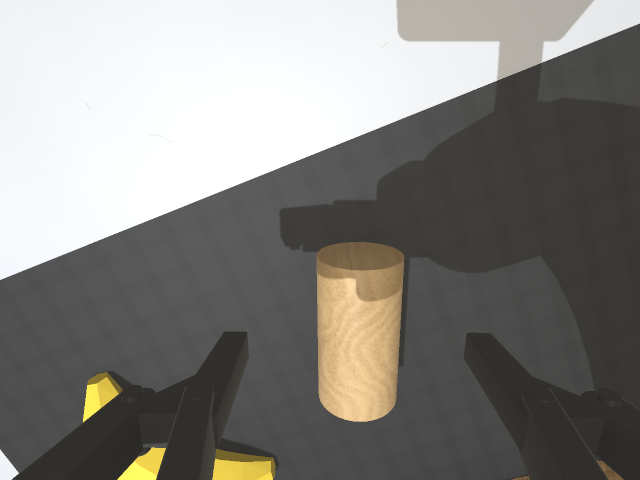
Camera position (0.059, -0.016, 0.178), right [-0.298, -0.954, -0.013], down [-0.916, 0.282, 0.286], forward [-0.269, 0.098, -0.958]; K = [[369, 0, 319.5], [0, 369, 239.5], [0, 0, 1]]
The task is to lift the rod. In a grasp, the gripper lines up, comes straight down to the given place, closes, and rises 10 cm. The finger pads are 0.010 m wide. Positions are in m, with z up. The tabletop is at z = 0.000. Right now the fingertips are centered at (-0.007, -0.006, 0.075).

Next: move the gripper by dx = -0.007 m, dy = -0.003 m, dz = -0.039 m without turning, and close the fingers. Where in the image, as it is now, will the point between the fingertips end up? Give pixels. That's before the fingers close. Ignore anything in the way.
(360, 307)

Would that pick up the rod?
No

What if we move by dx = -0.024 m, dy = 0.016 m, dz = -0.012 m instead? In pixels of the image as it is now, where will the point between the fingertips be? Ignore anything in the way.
(329, 393)

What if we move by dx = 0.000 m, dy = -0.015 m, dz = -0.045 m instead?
(382, 277)

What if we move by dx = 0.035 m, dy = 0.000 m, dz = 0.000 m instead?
(323, 243)

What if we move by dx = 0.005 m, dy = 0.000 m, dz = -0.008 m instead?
(350, 319)
